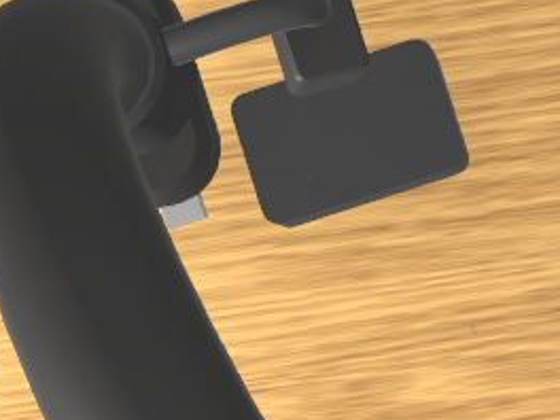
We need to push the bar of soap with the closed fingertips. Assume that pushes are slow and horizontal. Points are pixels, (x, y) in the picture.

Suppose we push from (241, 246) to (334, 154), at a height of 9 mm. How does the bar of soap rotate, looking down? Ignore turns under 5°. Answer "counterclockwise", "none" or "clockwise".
none
